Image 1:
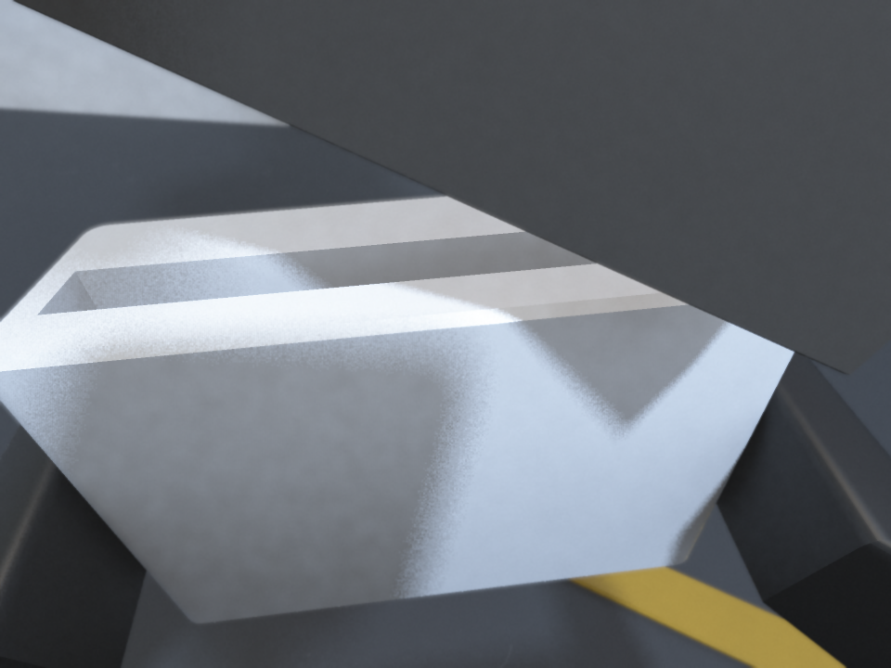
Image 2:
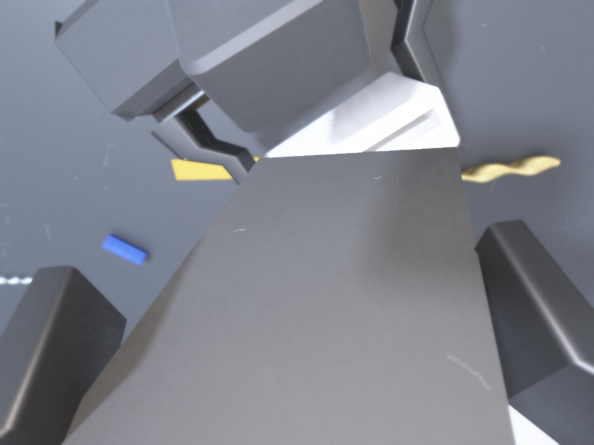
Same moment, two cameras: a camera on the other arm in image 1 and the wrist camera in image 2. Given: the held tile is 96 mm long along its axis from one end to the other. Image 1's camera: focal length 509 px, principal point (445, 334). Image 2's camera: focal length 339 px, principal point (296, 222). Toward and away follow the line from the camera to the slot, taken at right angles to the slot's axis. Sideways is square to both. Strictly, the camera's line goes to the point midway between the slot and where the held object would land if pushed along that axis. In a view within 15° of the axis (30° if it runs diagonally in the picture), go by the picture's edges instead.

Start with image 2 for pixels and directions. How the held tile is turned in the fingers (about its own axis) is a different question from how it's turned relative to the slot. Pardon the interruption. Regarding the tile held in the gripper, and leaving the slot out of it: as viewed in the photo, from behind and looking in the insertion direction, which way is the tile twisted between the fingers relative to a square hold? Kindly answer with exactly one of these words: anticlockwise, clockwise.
anticlockwise
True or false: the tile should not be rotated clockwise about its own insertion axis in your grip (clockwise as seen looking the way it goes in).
False
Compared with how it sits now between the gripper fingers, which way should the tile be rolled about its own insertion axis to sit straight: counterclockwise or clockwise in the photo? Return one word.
clockwise
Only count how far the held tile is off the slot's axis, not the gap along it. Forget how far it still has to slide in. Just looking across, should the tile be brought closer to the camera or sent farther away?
farther away
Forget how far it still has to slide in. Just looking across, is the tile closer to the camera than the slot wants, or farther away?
closer
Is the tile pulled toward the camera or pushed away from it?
pulled
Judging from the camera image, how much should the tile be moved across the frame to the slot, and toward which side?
2.3 mm toward the right
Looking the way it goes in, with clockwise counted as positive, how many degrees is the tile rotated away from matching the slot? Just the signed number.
+23
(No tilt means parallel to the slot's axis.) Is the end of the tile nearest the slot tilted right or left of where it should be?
right
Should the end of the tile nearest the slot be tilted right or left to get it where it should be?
left
